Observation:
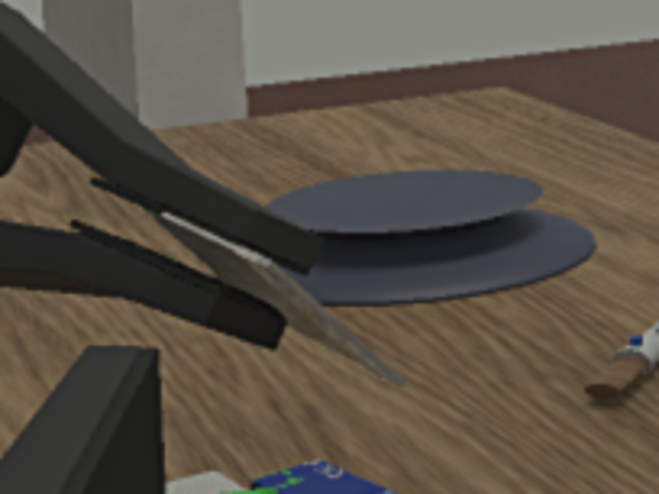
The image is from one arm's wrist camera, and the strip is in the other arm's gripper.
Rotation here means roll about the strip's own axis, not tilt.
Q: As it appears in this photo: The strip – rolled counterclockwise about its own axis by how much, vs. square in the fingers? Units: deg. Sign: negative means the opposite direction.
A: -17
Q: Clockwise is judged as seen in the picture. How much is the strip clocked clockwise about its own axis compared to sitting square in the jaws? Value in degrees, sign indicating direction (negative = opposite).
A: 17
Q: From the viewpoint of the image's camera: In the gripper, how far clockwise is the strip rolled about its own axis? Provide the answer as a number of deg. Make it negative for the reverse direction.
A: 17
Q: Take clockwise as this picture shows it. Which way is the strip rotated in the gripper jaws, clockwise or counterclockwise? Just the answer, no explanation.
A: clockwise
